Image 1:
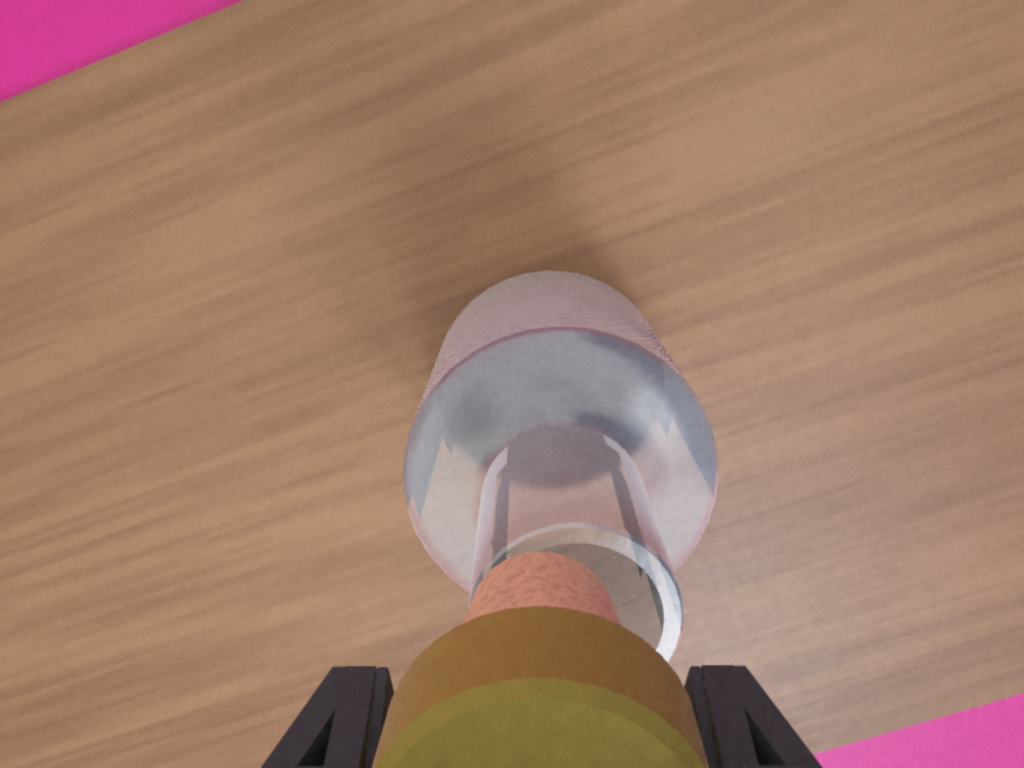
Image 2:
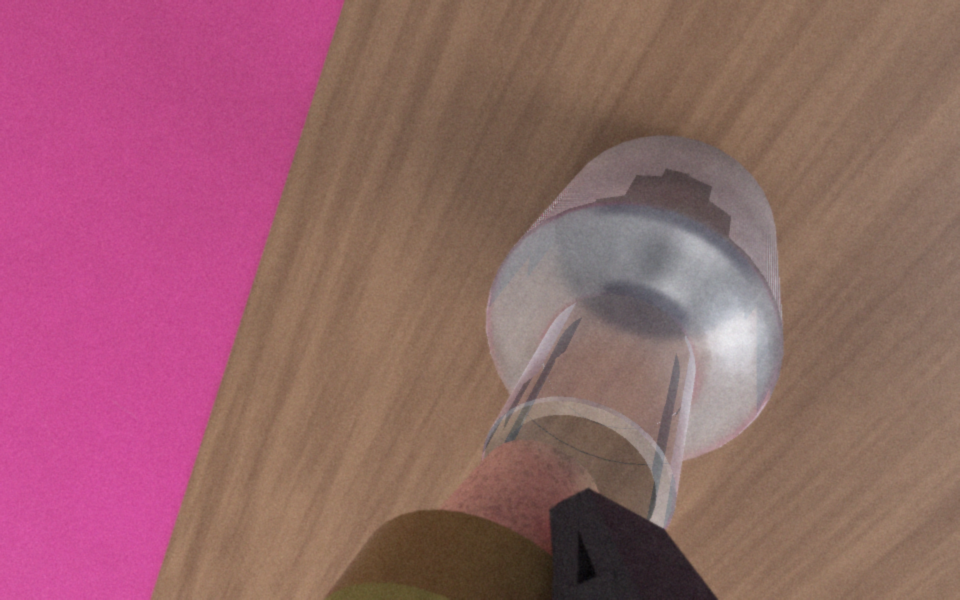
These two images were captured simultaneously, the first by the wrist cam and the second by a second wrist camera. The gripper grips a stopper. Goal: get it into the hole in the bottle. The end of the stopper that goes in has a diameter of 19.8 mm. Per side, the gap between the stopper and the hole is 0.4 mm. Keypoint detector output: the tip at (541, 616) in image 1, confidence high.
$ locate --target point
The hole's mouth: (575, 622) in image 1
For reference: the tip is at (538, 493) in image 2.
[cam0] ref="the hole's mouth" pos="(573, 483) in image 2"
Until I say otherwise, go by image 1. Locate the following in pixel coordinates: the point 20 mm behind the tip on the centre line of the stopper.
(540, 736)

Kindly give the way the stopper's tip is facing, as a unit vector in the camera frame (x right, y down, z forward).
[0.03, -0.26, 0.97]

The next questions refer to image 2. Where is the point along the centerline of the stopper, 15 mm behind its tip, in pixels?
(497, 577)

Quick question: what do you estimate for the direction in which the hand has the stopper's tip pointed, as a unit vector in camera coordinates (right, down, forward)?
[0.37, -0.38, 0.84]

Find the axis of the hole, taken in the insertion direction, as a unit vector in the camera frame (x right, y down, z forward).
[0.33, -0.40, 0.85]

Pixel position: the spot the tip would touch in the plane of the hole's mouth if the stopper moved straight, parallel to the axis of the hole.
(541, 486)

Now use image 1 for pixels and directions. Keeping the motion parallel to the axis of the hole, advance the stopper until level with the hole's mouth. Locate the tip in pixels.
(541, 608)

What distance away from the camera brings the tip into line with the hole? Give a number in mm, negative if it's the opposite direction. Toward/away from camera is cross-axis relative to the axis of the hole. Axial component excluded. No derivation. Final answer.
2.1

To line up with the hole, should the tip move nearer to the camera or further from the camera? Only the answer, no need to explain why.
further

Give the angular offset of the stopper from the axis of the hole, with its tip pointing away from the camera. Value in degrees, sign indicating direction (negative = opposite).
2

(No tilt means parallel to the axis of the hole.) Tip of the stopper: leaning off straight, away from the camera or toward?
Away

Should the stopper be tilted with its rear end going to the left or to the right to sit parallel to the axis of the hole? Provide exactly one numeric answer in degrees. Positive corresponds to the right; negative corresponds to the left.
1

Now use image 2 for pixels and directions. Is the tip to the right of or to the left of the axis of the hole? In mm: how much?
left, 3.7 mm

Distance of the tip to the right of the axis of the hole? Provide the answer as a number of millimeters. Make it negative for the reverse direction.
-3.7
